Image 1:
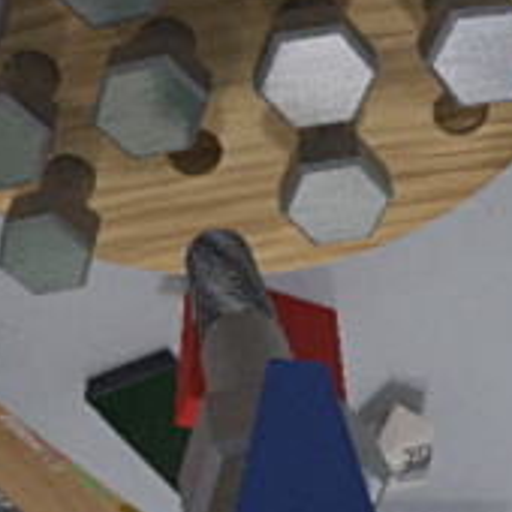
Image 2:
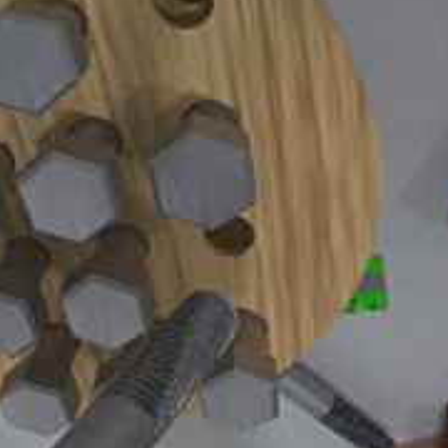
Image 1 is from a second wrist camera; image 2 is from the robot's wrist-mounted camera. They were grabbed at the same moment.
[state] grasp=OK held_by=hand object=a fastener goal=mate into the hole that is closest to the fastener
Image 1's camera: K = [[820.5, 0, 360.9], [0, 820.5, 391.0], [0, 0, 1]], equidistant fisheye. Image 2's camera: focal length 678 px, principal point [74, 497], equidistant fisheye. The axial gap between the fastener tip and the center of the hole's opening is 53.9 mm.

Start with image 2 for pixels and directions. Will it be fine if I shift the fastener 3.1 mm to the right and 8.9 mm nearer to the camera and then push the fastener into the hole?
Not yet. That move goes the wrong way. Swing the fastener's tail end 18° to the right and 8° further from the camera, pivoting on its tip. Shift the fastener 3.1 mm to the right and 8.9 mm further from the camera. Then slide it straight in.
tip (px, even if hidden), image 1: [217, 258]
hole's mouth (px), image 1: [193, 152]
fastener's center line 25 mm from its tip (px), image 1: [229, 299]
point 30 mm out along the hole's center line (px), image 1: [186, 211]
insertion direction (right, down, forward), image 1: [-0.10, -0.74, 0.67]
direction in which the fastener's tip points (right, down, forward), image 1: [-0.25, -0.48, 0.84]
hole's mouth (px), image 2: [228, 235]
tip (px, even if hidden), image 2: [211, 316]
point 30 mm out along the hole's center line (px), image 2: [225, 289]
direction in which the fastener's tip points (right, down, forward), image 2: [0.51, -0.64, 0.57]
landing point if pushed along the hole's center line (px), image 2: [220, 210]
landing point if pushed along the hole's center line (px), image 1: [224, 142]
